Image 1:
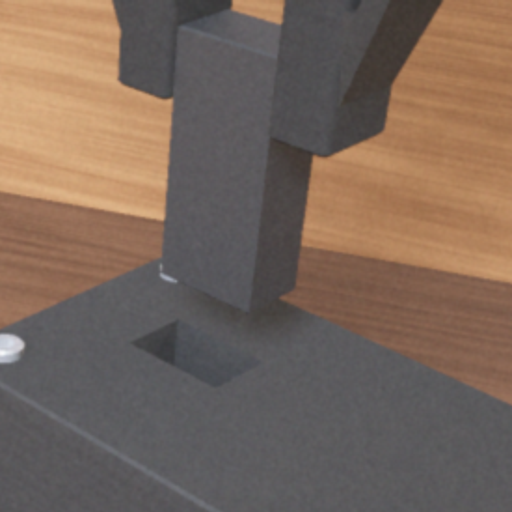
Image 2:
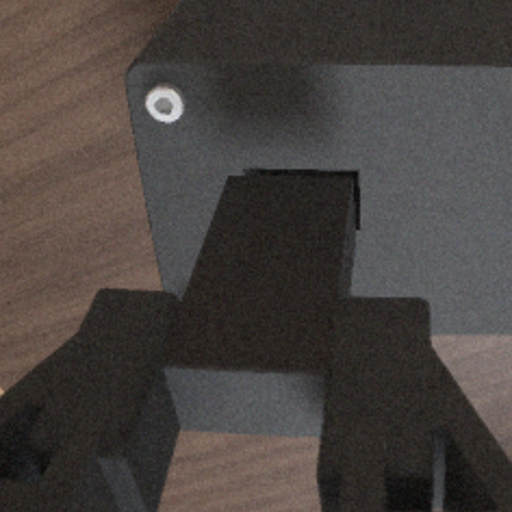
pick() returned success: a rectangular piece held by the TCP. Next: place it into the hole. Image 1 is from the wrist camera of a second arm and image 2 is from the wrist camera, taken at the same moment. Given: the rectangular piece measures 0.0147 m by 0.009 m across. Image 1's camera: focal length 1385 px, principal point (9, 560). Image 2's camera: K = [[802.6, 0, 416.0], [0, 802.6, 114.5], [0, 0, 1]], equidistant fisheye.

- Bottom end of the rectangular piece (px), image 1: (226, 283)
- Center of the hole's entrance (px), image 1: (196, 352)
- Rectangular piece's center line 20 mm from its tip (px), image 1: (242, 129)
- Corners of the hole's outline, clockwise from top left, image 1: (129, 342), (177, 319), (264, 362), (215, 388)
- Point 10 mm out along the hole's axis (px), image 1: (202, 282)
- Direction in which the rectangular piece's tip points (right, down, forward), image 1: [0.00, 0.78, 0.63]
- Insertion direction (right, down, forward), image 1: [0.00, 0.78, 0.63]
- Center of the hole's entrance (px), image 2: (302, 199)
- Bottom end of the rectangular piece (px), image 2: (293, 206)
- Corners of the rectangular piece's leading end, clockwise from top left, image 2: (228, 174), (353, 175), (356, 238), (237, 236)
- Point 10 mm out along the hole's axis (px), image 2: (292, 245)
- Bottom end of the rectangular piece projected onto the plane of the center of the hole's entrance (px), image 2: (301, 170)
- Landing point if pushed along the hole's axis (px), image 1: (220, 341)
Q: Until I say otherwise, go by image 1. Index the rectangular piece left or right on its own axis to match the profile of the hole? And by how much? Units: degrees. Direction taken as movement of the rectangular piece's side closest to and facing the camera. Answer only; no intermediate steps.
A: 1° left
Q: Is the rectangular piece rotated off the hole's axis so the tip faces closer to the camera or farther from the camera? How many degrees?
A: 0°
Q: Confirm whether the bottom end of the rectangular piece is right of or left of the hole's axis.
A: Right
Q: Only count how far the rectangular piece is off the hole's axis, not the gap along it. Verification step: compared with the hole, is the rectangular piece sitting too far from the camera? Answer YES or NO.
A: YES
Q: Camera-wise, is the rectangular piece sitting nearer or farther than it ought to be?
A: farther
